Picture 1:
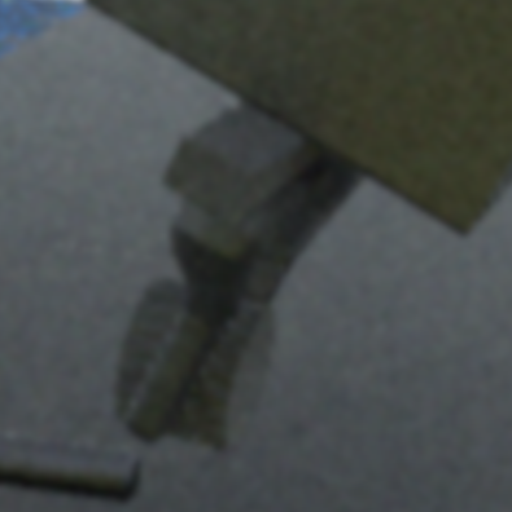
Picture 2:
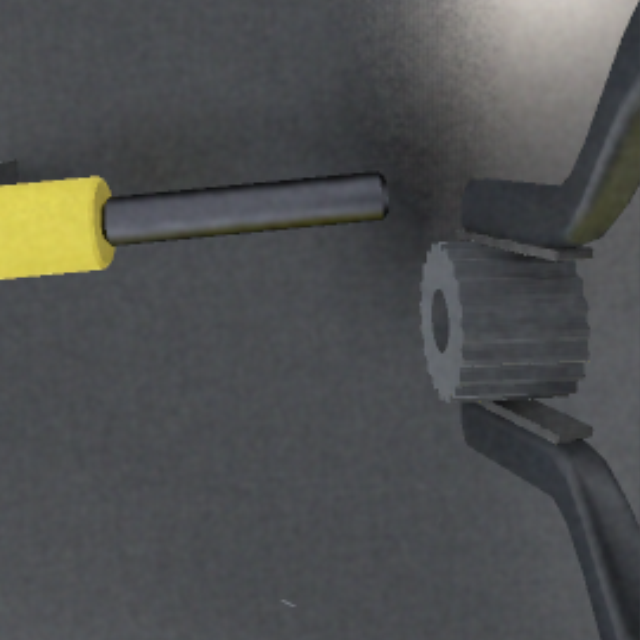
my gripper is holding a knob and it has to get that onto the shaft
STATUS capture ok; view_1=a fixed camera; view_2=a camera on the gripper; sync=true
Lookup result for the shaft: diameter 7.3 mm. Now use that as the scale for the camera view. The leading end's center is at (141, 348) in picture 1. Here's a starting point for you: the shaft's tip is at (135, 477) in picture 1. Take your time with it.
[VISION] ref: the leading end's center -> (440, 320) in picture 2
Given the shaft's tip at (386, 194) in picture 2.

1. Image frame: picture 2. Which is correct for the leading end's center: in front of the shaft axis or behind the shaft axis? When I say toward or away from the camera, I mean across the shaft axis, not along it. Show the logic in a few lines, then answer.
Picture 2: leading end at (440, 320), shaft at (386, 194)
Picture 1: leading end at (141, 348), shaft at (135, 477)
Let g be the gap along the axis, d the offset away from picture 2's camera, and s the offset downward in picture 2
s ≈ 17.1 mm
In picture 2 it looks 4.9 mm out along the axis: 1.0 g - 0.08 d + 0.01 s = 4.9
In picture 1 it looks -16.1 mm across the axis (down is positive): 0.98 d + 0.22 s = -16.1
Solving: g = 3.1 mm, d = -20.3 mm
Answer: In front
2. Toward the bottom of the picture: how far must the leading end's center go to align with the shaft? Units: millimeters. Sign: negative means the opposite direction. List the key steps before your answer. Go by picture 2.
Leading end at (440, 320), shaft at (386, 194)
Gap along the axis ≈ 3.2 mm
Pushed straight on, it lands at (413, 323)
Its miss has a component of 129.0 px toward the bottom of the picture
Scale that way ≈ 7.54 px/mm
Offset = 129.0 / 7.54 = 17.1 mm
Answer: -17.1
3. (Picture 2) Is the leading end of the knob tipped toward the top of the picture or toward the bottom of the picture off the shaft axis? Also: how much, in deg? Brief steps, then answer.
Leading end at (440, 320)
10 mm back along its center line: (519, 317)
If it were straight, that would be at (522, 312)
The difference has a component of 6.1 px toward the bottom of the picture
At about 8.45 px/mm, that's 6.1 / 8.45 = 0.7 mm
Its tail end leans asin(0.7 / 10) = 4° that way, so its leading end points toward the top of the picture
Answer: Up, 4 deg
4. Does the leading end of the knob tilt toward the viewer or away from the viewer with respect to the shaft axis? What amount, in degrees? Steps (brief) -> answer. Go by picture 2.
Leading end at (440, 320)
10 mm back along its center line: (519, 317)
If it were straight, that would be at (522, 312)
The difference has a component of 2.8 px away from the viewer
At about 1.94 px/mm, that's 2.8 / 1.94 = 1.4 mm
Its tail end leans asin(1.4 / 10) = 8° that way, so its leading end points toward the viewer
Answer: Toward, 8 deg
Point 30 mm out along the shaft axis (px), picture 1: (352, 506)
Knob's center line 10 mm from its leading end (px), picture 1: (215, 370)
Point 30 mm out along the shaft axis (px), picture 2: (587, 175)
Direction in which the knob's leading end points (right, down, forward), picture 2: [-0.99, 0.00, -0.14]
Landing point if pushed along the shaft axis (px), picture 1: (117, 345)
